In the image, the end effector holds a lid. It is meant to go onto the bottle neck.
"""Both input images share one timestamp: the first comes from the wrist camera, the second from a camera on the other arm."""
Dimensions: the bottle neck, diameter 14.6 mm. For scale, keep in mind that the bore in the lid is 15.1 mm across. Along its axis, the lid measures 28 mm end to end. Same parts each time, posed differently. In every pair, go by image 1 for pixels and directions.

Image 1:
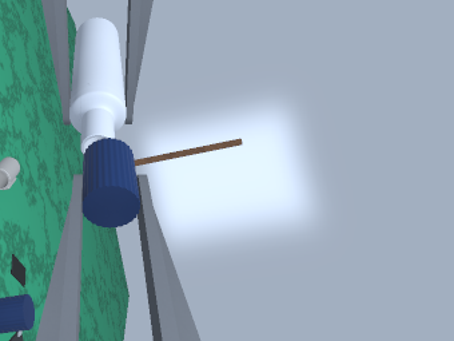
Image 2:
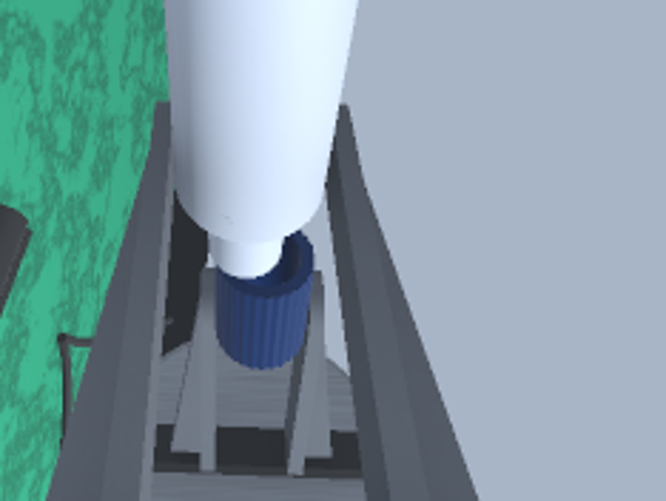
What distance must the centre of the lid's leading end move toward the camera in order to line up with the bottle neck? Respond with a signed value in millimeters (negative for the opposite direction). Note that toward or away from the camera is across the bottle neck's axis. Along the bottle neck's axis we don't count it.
+1.1
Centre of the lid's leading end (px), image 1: (108, 158)
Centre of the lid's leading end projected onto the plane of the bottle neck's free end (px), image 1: (108, 149)
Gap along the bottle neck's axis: 5.3 mm

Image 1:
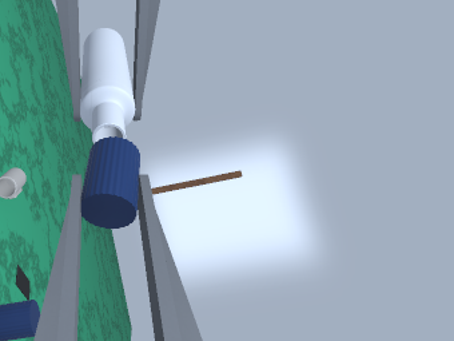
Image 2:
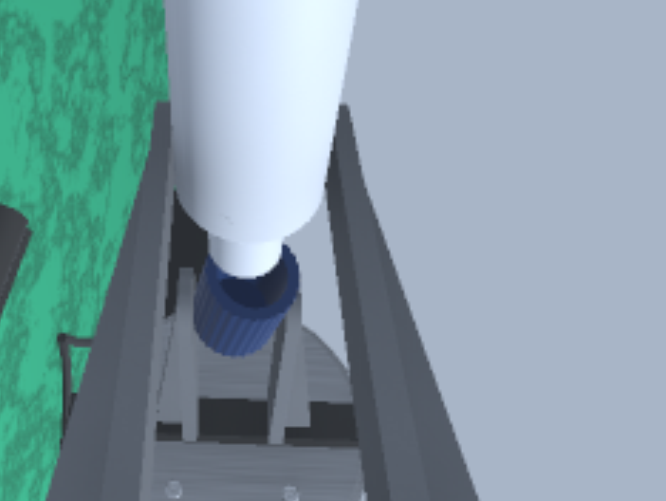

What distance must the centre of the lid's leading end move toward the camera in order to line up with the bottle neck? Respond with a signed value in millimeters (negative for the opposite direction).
+0.7
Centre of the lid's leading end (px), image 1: (114, 155)
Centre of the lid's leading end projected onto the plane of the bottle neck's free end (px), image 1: (113, 138)
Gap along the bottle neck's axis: 12.0 mm

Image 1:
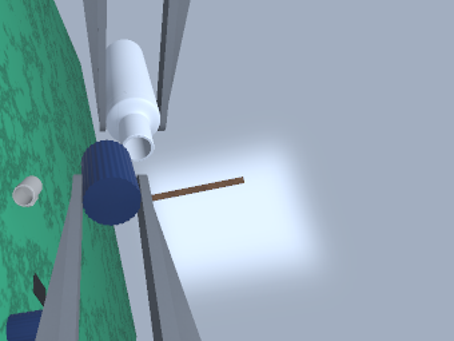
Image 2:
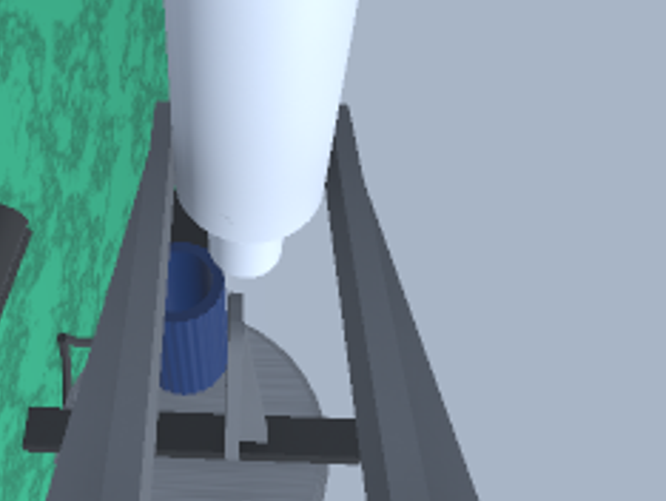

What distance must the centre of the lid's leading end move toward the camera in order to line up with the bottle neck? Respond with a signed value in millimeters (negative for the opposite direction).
-3.4
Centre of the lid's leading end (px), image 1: (105, 162)
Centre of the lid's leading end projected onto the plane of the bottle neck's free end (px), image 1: (105, 145)
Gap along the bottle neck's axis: 12.0 mm
